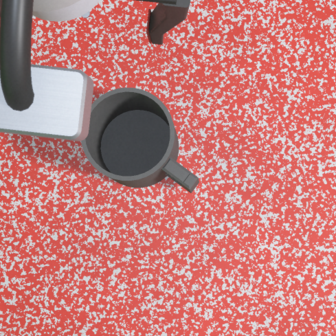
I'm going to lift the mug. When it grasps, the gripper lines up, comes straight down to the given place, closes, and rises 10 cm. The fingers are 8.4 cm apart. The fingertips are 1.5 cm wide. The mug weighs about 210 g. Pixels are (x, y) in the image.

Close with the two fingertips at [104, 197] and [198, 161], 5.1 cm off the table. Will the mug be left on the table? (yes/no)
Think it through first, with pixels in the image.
Way in: clear.
The fingers overlap it by 4.1 cm from their tips.
Width at the pads: 5.3 cm
Once gripped, the pads press on it head-on.
Weight: about 210 g
Center of mass: [139, 146], 2.9 cm horizontally from the middle of where it's gripped
The pads can hold that.
Answer: no
